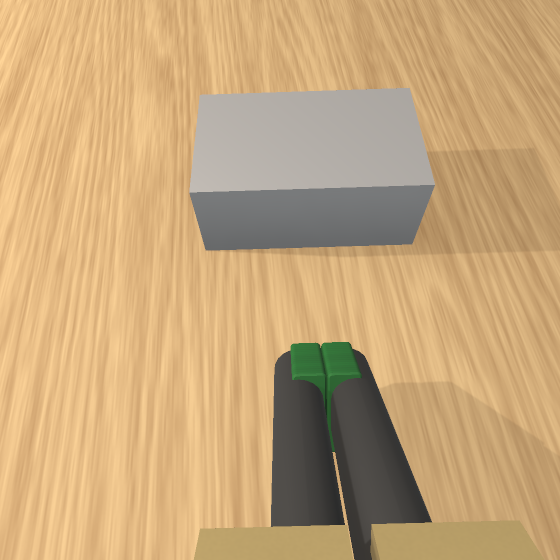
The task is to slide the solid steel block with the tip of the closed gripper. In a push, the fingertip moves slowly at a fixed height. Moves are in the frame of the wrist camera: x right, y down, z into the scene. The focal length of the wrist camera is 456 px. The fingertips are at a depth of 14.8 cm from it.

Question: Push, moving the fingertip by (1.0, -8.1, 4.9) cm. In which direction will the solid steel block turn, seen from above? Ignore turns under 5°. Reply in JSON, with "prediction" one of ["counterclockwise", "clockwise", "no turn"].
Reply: {"prediction": "counterclockwise"}
